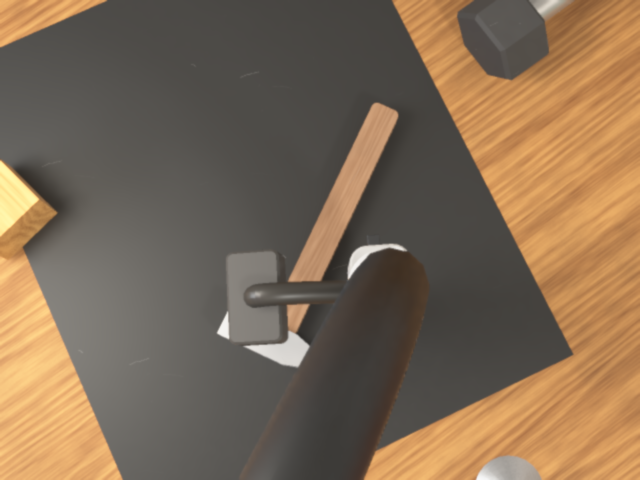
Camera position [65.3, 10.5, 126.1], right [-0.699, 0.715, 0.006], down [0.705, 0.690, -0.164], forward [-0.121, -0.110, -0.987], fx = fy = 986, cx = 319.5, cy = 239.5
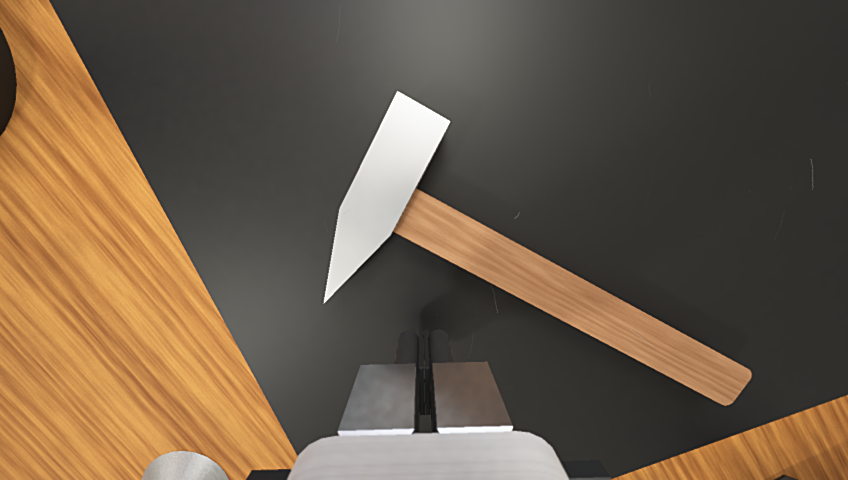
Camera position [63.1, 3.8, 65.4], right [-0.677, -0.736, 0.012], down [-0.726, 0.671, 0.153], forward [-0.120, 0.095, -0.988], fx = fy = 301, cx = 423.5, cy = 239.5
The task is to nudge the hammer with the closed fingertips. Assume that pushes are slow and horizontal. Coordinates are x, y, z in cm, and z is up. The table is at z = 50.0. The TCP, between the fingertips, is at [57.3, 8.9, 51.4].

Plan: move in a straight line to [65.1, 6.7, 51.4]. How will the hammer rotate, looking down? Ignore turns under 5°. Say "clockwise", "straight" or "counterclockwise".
clockwise

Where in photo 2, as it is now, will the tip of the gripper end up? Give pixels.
[345, 203]

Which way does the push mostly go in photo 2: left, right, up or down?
up

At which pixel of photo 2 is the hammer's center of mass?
[408, 204]

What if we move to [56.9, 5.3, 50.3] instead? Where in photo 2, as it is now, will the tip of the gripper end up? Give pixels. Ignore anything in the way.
[479, 299]

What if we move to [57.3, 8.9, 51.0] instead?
[423, 345]
